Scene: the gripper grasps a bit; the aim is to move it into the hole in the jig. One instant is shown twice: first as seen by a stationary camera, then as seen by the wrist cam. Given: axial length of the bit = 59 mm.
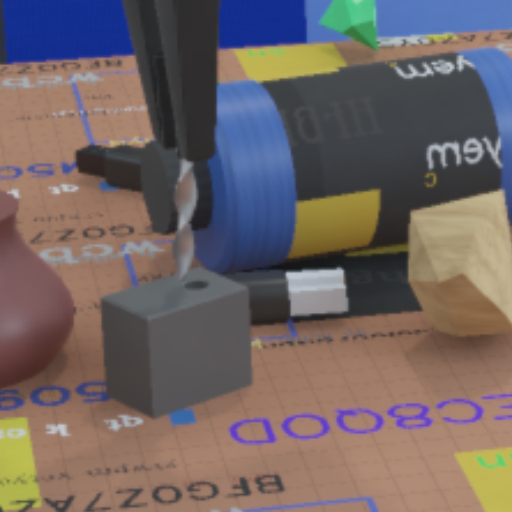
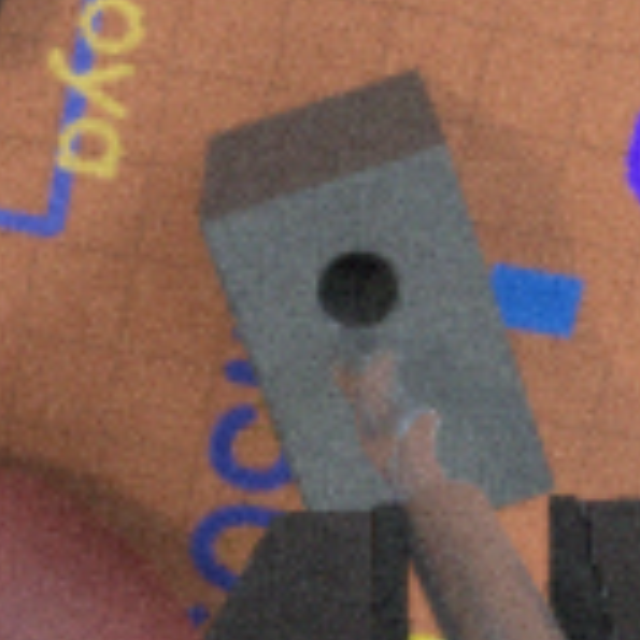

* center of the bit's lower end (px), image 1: (181, 276)
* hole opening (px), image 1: (195, 284)
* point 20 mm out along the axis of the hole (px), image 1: (191, 206)
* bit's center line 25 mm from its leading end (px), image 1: (186, 180)
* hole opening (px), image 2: (358, 292)
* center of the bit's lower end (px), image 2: (362, 349)
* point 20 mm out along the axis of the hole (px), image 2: (374, 397)
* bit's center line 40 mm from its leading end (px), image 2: (472, 577)
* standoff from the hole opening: 2.7 mm
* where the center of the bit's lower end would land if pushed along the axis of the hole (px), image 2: (360, 335)
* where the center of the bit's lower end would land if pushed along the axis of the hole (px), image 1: (182, 286)

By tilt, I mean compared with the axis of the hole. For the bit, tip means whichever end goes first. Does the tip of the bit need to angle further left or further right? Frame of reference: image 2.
Further right

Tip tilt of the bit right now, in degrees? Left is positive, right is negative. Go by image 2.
+6°

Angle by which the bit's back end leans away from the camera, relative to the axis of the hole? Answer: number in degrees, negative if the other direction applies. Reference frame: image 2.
-3

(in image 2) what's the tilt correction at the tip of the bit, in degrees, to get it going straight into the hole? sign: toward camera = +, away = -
+3°

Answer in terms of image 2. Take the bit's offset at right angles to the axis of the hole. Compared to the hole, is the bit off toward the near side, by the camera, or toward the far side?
Toward the far side, 3.5 mm.

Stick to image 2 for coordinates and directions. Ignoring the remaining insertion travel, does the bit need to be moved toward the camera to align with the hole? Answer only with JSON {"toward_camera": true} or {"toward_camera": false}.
{"toward_camera": true}
